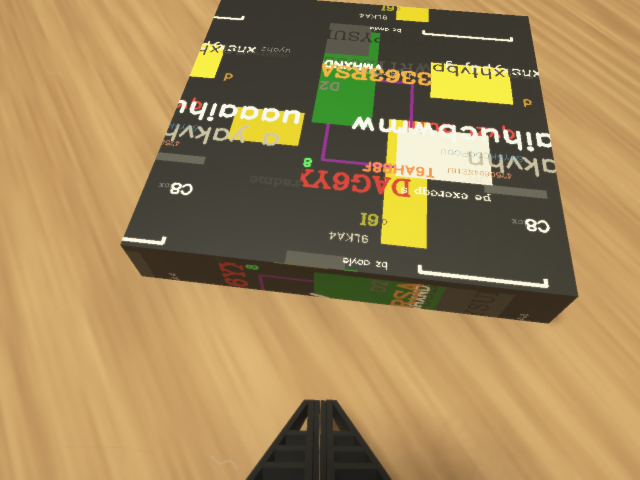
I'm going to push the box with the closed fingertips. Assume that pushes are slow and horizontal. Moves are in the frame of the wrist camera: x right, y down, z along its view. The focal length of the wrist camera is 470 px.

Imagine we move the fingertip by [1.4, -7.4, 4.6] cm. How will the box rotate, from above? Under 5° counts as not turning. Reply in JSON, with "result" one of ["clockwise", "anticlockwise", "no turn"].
{"result": "no turn"}
